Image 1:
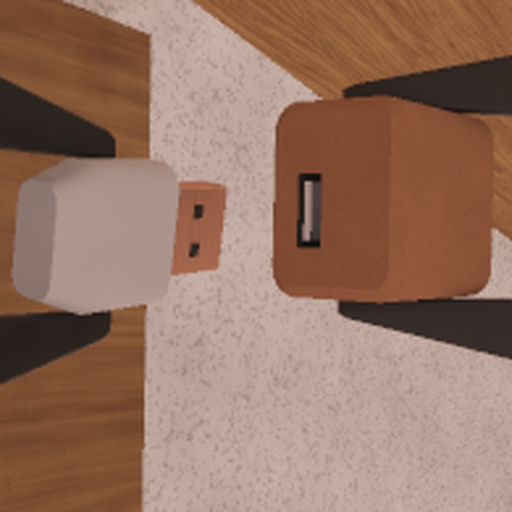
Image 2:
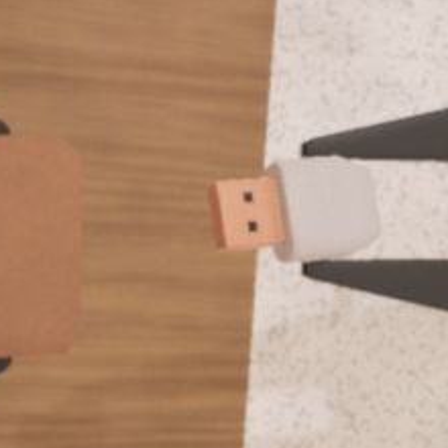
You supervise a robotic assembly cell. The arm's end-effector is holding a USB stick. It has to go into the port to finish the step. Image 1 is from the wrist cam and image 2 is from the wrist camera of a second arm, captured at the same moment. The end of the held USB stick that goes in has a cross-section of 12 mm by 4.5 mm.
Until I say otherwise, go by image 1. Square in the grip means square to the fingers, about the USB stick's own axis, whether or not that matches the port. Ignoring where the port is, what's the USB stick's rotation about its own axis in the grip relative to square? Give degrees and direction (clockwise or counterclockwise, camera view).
11° clockwise
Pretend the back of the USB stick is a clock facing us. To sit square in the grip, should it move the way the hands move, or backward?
It should move backward, 11°.
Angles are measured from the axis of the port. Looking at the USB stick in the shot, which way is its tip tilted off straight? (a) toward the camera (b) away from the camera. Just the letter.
a
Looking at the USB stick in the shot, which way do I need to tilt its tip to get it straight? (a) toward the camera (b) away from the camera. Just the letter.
b
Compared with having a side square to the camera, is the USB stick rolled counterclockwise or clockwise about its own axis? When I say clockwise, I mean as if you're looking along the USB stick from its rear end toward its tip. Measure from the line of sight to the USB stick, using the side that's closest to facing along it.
clockwise
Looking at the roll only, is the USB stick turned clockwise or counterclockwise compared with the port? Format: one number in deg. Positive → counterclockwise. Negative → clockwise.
-11
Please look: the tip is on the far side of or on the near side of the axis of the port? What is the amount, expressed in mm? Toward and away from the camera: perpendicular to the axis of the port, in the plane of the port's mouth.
2 mm to the near side
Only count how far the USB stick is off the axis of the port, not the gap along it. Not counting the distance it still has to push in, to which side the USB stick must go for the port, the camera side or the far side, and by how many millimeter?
To the far side, 2 mm.
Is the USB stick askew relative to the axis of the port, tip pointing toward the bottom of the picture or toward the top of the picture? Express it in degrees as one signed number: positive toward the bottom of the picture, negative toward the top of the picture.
-5
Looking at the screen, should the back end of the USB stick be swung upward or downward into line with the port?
upward
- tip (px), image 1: x=212, y=225
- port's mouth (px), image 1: x=309, y=210
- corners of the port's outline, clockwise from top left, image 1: x=298, y=173, x=322, y=173, x=320, y=248, x=296, y=247
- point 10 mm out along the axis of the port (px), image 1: x=272, y=208
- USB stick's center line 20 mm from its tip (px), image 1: x=105, y=234
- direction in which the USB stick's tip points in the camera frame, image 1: [0.57, -0.06, 0.82]
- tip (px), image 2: x=215, y=217
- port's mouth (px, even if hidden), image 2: x=64, y=234
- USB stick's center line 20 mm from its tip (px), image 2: x=316, y=209
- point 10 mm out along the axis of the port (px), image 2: x=123, y=234
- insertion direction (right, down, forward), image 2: [-0.95, 0.01, -0.32]
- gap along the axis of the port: 26 mm
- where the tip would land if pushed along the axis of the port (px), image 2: x=66, y=216
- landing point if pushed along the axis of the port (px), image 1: x=317, y=229
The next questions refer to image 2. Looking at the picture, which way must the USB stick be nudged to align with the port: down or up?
Down
